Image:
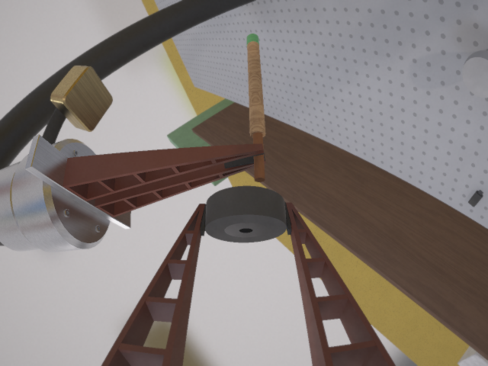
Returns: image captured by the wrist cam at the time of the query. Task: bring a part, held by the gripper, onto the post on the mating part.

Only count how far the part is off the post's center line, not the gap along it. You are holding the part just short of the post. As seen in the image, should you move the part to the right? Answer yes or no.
Yes

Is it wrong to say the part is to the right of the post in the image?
Yes

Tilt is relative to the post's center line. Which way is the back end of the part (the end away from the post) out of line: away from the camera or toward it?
Toward it
